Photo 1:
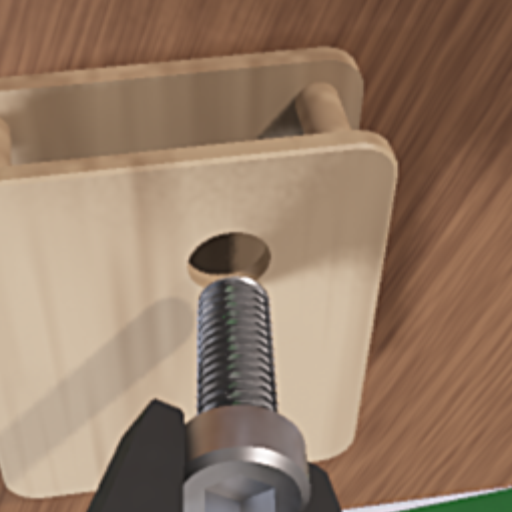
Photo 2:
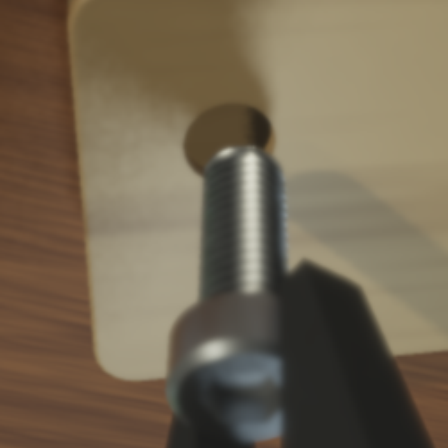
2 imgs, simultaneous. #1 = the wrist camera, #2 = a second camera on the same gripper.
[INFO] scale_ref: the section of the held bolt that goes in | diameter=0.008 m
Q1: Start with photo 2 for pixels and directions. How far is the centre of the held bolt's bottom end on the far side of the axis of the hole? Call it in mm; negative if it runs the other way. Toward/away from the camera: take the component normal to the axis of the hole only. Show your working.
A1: Photo 2: tip at [243, 175], hole at [229, 144]
Photo 1: tip at [233, 302], hole at [229, 262]
Let g be the gap along the axis, d the offset away from photo 2's camera, and s the offset to the right in photo 2
s ≈ 0.5 mm
In photo 2 it looks 3.3 mm out along the axis: 0.53 g + 0.85 d = 3.3
In photo 1 it looks 4.3 mm out along the axis: 0.73 g + 0.04 d + 0.68 s = 4.3
Solving: g = 5.4 mm, d = 0.5 mm
=> 0.5
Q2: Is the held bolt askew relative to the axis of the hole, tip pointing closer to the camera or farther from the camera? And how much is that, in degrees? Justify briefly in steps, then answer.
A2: Tip at [243, 175]
20 mm back along its center line: [244, 331]
If it were straight, that would be at [278, 304]
The difference has a component of 20.1 px farther from the camera
At about 9.34 px/mm, that's 20.1 / 9.34 = 2.2 mm
Its tail end leans asin(2.2 / 20) = 6° that way, so its tip points closer to the camera
=> 6° closer
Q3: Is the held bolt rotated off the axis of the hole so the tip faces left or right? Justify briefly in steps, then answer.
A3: Tip at [243, 175]
20 mm back along its center line: [244, 331]
If it were straight, that would be at [278, 304]
The difference has a component of 40.8 px left
At about 12.1 px/mm, that's 40.8 / 12.1 = 3.4 mm
Its tail end leans asin(3.4 / 20) = 10° that way, so its tip points right
=> right
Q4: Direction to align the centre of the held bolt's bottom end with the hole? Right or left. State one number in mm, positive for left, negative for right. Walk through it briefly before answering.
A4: Tip at [243, 175], hole at [229, 144]
Gap along the axis ≈ 5.4 mm
Pushed straight in, it lands at [235, 147]
Its miss has a component of 5.2 px right
Scale that way ≈ 10.0 px/mm
Offset = 5.2 / 10.0 = 0.5 mm
=> 0.5
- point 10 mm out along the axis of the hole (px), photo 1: [244, 330]
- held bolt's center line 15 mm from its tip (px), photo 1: [236, 402]
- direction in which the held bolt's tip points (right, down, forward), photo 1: [-0.01, -0.63, 0.78]
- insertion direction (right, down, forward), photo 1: [-0.15, -0.72, 0.67]
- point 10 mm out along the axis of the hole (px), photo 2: [244, 198]
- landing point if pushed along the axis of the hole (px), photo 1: [225, 266]
